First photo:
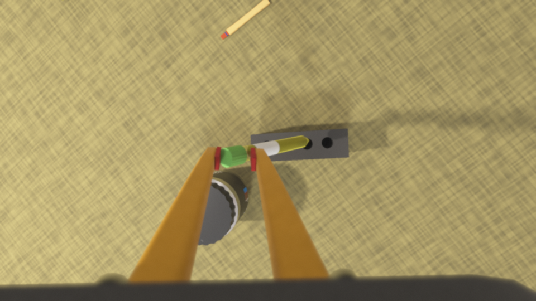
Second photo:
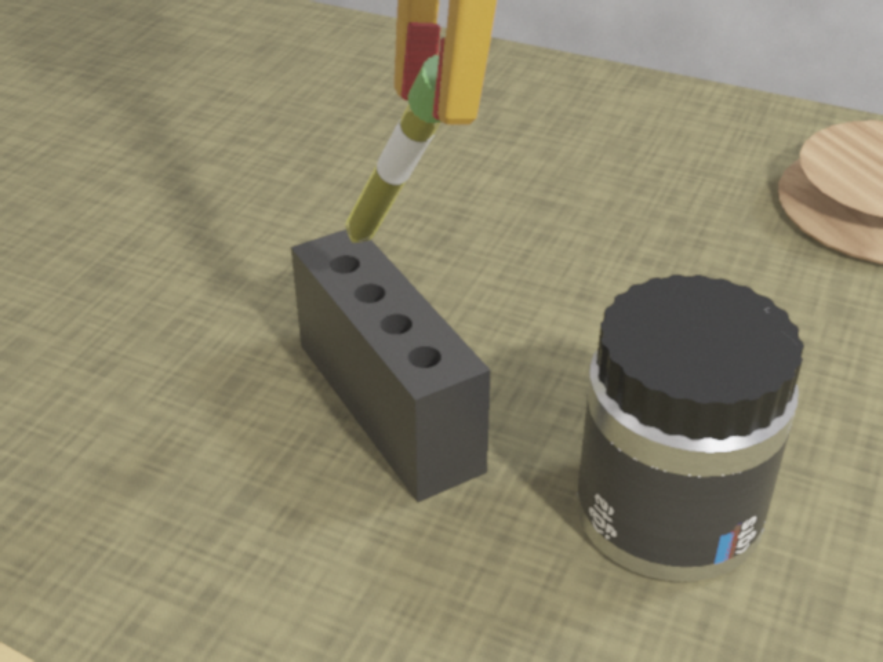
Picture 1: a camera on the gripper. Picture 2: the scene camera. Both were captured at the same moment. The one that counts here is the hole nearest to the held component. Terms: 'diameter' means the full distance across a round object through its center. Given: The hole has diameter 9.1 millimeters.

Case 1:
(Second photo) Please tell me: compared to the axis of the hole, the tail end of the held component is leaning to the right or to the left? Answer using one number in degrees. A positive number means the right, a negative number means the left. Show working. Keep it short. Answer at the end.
Leading end at (354, 239)
50 mm back along its center line: (405, 147)
If it were straight, that would be at (343, 74)
The difference has a component of 56.4 px to the right
At about 4.14 px/mm, that's 56.4 / 4.14 = 13.6 mm
Its tail end leans asin(13.6 / 50) = 16° that way, so its leading end points to the left
Final answer: +16
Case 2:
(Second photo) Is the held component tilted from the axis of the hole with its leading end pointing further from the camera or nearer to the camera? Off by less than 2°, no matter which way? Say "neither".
Further
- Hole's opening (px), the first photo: (307, 143)
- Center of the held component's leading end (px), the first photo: (307, 140)
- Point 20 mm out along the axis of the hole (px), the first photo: (307, 145)
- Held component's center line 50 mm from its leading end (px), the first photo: (263, 149)
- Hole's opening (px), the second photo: (369, 293)
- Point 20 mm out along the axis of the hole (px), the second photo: (366, 236)
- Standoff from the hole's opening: 19.7 mm
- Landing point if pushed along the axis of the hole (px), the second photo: (357, 295)
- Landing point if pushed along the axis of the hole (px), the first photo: (307, 139)
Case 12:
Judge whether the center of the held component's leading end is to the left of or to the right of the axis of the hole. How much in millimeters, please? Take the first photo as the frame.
Right, 0.5 mm
